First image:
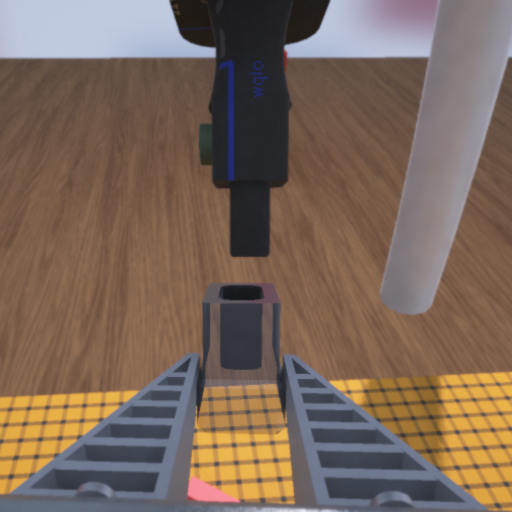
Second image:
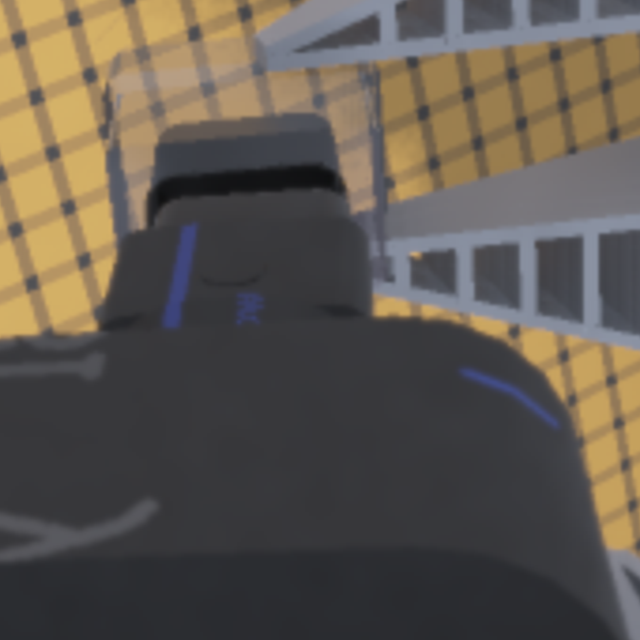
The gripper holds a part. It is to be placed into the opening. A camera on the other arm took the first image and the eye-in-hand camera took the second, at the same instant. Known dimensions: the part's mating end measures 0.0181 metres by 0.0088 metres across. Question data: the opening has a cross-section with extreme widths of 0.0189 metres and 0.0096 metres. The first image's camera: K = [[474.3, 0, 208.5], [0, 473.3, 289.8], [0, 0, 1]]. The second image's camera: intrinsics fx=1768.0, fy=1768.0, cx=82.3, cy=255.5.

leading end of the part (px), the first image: [249, 254]
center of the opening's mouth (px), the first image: [241, 292]
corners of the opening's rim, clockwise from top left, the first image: [222, 285], [259, 285], [263, 299], [219, 299]
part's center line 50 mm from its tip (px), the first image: [249, 29]
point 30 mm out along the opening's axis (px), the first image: [241, 163]
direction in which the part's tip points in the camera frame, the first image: [0.01, 0.99, 0.13]
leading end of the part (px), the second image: [254, 235]
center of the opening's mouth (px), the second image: [247, 218]
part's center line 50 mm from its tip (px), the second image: [226, 529]
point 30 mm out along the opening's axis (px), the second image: [249, 355]
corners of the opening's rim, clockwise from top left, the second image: [145, 180], [341, 163], [348, 255], [155, 271]
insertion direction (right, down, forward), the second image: [0.08, -0.39, 0.92]
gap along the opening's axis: 9.1 mm
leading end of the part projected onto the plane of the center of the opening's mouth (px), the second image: [253, 199]
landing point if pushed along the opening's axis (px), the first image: [249, 292]

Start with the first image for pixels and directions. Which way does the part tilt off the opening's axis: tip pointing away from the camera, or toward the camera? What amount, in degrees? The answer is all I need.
toward, 3 deg

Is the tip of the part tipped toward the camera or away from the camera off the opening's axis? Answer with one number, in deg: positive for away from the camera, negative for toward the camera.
-3

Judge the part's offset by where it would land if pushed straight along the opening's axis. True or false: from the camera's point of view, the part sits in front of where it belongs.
True

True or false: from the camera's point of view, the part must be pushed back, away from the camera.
True

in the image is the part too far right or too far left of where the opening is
too far right

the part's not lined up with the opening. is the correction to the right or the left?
to the left
